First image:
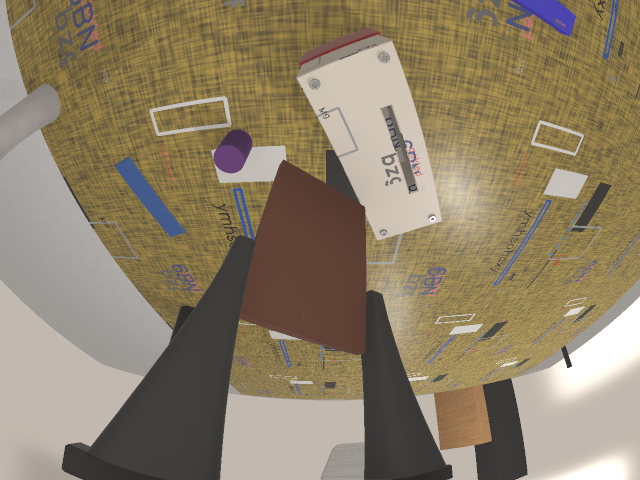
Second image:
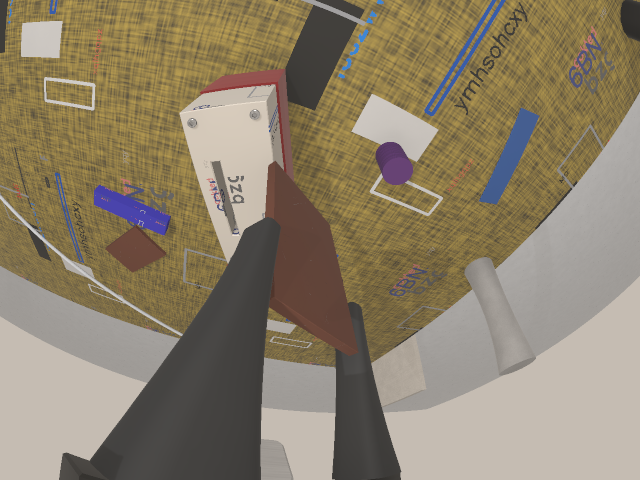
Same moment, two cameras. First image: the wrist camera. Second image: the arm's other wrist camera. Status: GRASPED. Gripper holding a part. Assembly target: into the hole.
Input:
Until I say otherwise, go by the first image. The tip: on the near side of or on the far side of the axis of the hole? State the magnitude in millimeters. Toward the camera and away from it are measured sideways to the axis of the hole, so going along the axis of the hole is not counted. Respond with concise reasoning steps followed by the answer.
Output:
The first image: tip at [324, 186], hole at [402, 153]
The second image: tip at [301, 196], hole at [226, 202]
Let g be the gap along the axis, d the offset away from the first image's camera, and s the offset to the right in the first image
s ≈ -38.7 mm
In the first image it looks -1.0 mm out along the axis: 0.52 g + 0.82 d + 0.24 s = -1.0
In the second image it looks -15.6 mm out along the axis: 0.64 g - 0.72 d + 0.26 s = -15.6
Solving: g = 1.6 mm, d = 9.1 mm
Answer: 9.1 mm to the far side

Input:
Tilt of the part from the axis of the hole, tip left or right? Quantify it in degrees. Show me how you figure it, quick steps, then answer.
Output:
Tip at [324, 186]
50 mm back along its center line: [312, 275]
If it were straight, that would be at [323, 269]
The difference has a component of 12.4 px left
At about 2.76 px/mm, that's 12.4 / 2.76 = 4.5 mm
Its back end leans asin(4.5 / 50) = 5° that way, so its tip points right
Answer: 5 degrees right

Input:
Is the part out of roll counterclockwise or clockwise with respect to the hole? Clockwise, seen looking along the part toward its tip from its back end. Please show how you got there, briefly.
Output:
Across its tip, its midline runs from [281, 162] to [362, 208]
Matched to the hole, that would run from [301, 147] to [342, 218]
So it's rolled about 31° counterclockwise
Answer: Counterclockwise

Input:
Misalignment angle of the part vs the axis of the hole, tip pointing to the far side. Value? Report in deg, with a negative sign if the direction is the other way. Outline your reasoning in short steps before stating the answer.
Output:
Tip at [324, 186]
50 mm back along its center line: [312, 275]
If it were straight, that would be at [323, 269]
The difference has a component of 4.5 px to the far side
At about 1.81 px/mm, that's 4.5 / 1.81 = 2.5 mm
Its back end leans asin(2.5 / 50) = 3° that way, so its tip points to the near side
Answer: -3
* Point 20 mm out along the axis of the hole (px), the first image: [412, 177]
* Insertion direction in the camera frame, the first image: [0.02, -0.72, 0.69]
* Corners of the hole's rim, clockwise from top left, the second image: [211, 162], [219, 161], [239, 235], [232, 235]
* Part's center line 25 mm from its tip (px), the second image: [305, 229]
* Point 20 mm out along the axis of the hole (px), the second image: [216, 227]
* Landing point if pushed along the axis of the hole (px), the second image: [301, 194]
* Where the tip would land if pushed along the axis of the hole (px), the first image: [324, 184]

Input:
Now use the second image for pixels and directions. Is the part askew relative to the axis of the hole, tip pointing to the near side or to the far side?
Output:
Far side

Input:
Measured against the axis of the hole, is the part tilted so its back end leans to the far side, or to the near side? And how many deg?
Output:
4 degrees to the near side
